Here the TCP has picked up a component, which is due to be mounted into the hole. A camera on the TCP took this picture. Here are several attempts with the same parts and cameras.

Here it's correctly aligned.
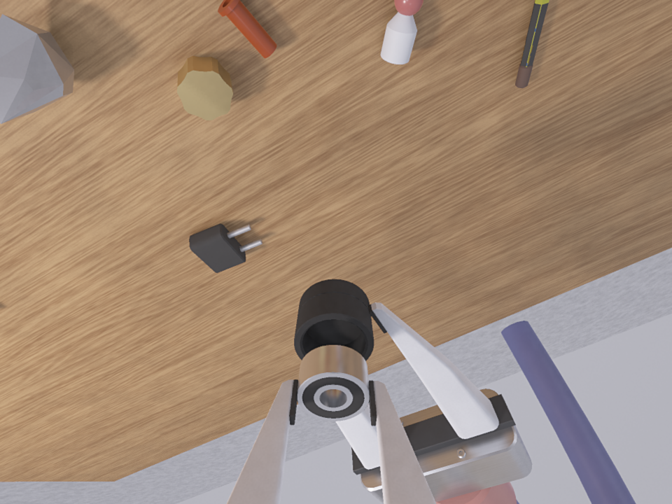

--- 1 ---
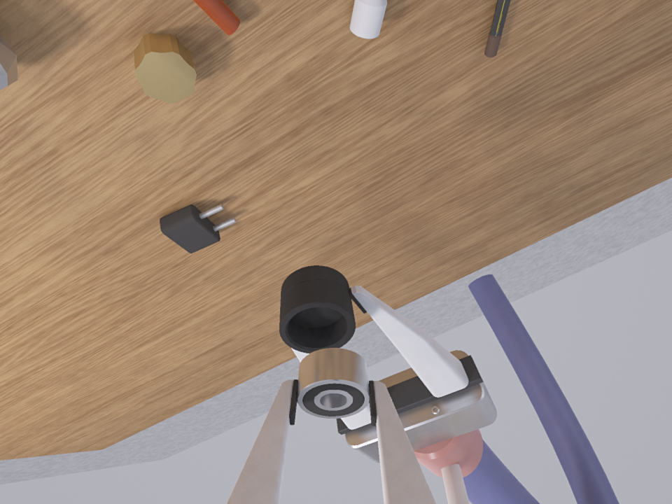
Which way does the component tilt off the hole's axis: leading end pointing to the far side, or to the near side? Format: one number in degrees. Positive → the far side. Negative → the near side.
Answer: -2
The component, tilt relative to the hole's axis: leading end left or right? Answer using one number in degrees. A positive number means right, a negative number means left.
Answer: 4
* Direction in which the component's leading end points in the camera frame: [-0.02, -0.62, 0.78]

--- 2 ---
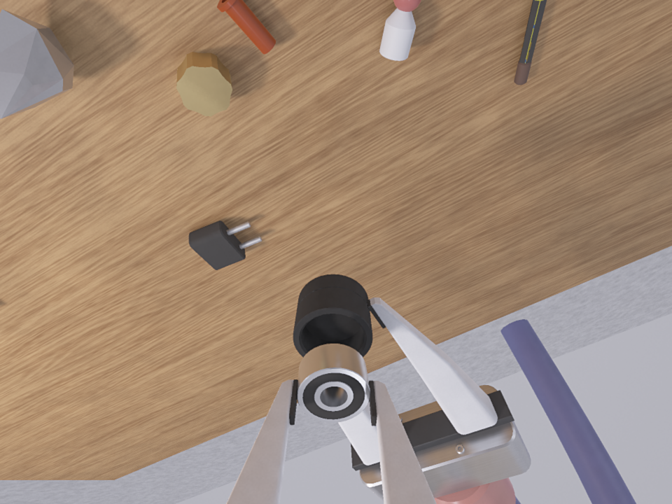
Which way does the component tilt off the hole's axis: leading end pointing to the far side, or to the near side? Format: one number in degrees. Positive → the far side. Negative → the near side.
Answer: 6
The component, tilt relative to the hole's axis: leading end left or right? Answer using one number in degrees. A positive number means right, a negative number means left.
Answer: -3
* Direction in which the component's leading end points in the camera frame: [-0.05, -0.41, 0.91]

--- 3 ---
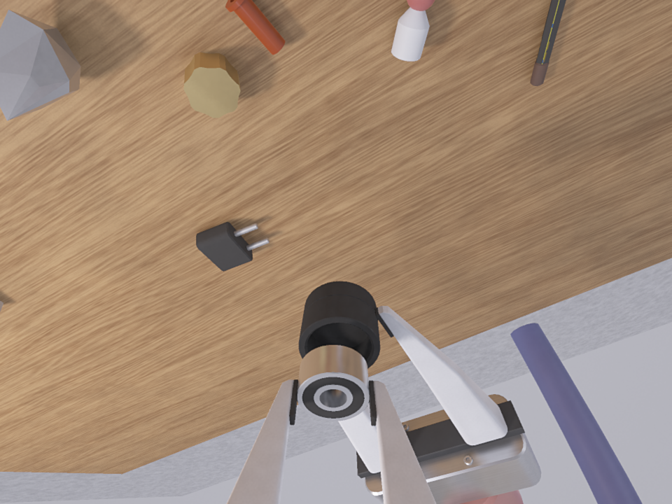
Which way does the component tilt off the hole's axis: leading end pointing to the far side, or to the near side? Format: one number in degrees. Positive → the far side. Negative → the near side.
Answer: 0
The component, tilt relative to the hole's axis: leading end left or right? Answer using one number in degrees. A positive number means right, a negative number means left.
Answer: -1
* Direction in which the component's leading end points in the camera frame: [0.00, -0.50, 0.86]

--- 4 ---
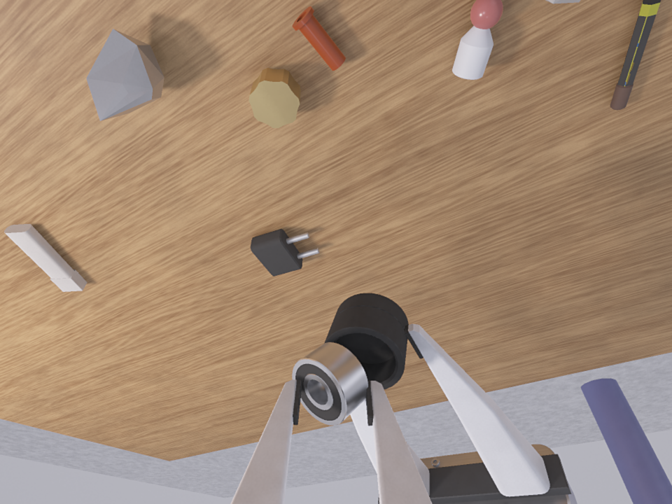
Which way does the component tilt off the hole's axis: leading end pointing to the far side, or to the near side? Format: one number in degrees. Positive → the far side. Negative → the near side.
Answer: 1
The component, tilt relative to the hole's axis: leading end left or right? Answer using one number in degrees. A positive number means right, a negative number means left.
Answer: 26
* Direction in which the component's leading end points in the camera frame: [0.63, -0.26, 0.73]

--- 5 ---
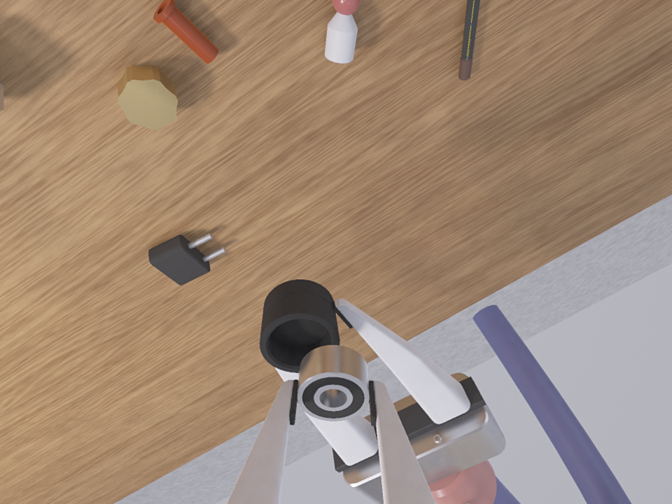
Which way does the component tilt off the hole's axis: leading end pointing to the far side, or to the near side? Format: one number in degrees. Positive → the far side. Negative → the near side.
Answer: 0
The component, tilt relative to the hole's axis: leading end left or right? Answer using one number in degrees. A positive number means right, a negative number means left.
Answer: 6
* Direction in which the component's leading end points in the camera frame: [0.00, -0.50, 0.86]

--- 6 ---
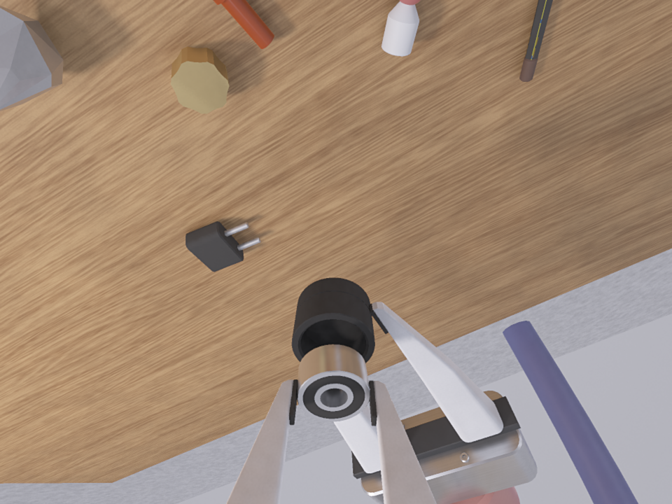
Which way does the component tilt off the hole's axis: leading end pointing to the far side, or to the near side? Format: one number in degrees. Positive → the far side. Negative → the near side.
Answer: 2
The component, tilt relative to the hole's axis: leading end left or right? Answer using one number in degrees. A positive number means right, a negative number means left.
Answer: -3
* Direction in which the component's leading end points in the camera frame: [-0.05, -0.48, 0.88]

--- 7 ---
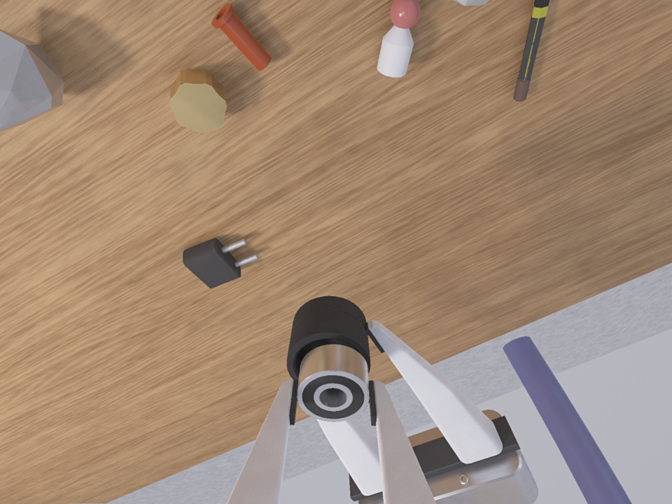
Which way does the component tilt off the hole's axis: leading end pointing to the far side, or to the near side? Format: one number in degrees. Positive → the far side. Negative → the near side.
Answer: 0
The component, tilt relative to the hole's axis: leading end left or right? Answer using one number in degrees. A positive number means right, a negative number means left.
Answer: 1
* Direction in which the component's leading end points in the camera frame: [0.02, -0.47, 0.88]
